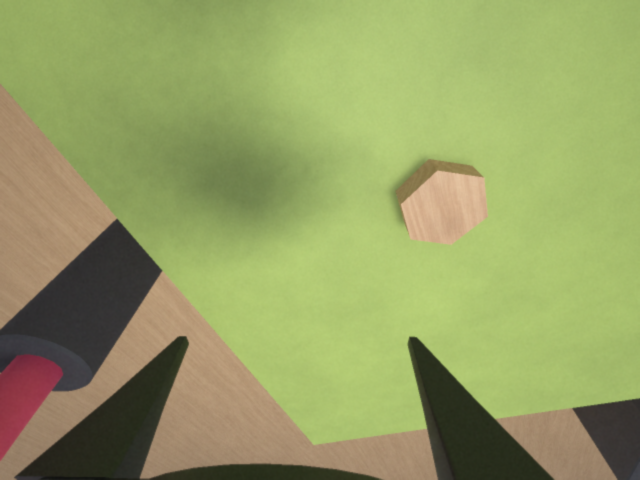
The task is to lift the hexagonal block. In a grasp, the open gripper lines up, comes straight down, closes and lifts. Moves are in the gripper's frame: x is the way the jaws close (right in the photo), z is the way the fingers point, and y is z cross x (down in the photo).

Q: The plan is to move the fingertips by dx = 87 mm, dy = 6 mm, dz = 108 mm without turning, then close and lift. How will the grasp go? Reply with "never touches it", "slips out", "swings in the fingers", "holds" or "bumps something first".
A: holds

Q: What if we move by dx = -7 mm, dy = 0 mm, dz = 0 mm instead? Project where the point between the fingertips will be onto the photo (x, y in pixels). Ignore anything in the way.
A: [277, 339]

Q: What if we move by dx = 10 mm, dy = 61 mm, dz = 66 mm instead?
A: [324, 312]
